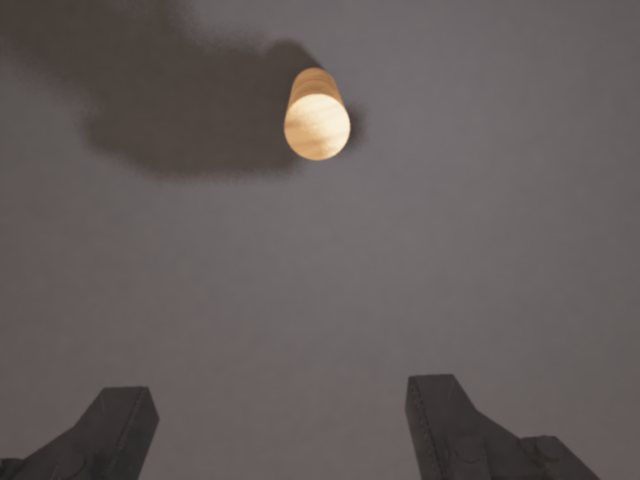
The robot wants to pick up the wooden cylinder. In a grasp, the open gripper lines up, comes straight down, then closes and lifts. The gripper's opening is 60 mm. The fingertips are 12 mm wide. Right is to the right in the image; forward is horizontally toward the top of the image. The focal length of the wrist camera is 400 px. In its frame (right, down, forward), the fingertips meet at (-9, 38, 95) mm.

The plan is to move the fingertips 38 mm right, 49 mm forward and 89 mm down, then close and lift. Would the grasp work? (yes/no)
no

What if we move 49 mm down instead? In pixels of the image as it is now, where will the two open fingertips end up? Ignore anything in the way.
(202, 283) and (376, 276)

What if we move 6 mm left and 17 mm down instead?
(153, 351) and (372, 342)

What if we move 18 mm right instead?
(229, 401) and (479, 391)
